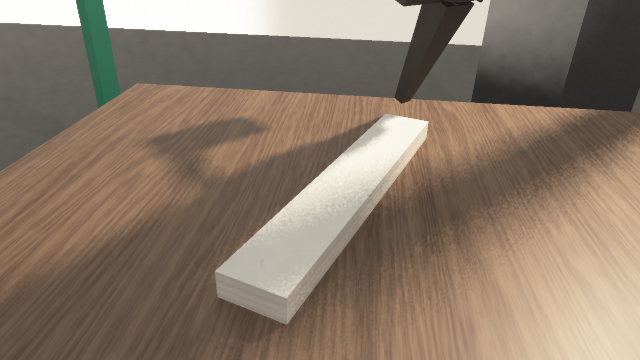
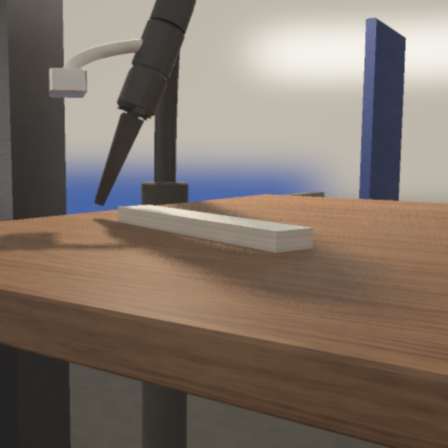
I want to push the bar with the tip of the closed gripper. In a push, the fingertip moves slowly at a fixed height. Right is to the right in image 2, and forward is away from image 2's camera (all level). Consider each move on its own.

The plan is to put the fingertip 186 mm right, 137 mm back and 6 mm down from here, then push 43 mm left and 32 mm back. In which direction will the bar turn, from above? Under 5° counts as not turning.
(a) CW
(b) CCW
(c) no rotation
a

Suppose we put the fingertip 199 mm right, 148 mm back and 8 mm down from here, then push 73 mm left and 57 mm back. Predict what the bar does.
It slides, and turns clockwise by about 30° (seen from above).

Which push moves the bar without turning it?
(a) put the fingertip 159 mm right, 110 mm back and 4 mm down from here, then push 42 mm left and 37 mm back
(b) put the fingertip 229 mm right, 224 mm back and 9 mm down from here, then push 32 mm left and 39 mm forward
(b)

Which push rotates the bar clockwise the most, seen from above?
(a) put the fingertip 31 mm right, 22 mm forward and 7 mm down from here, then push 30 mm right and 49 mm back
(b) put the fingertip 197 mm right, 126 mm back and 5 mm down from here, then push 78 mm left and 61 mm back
(b)

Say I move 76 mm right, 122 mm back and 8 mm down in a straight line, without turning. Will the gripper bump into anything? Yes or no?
Yes

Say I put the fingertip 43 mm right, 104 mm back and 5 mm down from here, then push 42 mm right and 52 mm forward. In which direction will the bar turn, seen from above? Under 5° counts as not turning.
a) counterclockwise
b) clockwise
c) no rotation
b

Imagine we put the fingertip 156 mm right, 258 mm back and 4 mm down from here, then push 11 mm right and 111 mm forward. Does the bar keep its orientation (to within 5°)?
No

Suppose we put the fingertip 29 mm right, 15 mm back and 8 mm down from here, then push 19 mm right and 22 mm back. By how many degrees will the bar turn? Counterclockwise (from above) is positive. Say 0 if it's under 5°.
0

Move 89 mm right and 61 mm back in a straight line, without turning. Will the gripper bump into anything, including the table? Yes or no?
Yes

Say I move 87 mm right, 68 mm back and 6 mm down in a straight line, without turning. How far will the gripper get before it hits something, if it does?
About 39 mm
